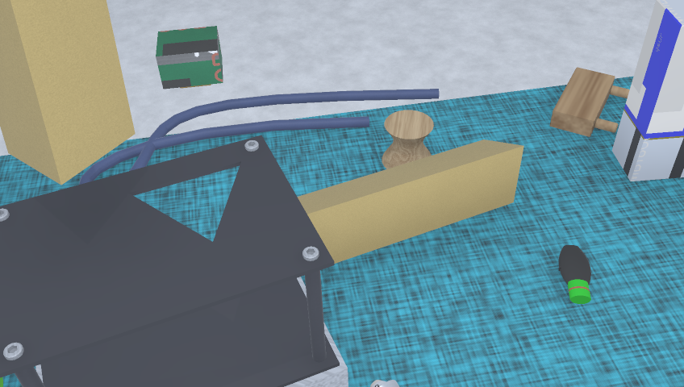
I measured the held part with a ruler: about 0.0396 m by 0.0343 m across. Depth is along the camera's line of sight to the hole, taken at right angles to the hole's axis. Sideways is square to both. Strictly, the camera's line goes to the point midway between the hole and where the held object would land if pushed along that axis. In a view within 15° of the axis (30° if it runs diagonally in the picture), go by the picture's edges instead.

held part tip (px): (69, 155)
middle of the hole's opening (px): (194, 197)
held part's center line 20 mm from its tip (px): (53, 94)
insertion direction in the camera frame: [0.03, 0.74, 0.67]
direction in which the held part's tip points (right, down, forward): [0.07, 0.90, 0.43]
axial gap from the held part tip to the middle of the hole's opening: 0.023 m
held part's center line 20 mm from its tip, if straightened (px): (49, 102)
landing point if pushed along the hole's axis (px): (89, 210)
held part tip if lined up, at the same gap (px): (182, 142)
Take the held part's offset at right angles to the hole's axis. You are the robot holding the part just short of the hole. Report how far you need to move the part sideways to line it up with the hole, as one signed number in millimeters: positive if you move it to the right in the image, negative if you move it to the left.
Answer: +34 mm
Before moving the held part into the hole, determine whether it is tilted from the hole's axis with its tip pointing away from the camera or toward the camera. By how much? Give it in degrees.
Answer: 16° toward
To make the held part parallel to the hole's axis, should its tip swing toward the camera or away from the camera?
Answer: away
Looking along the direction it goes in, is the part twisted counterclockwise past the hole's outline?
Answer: No.
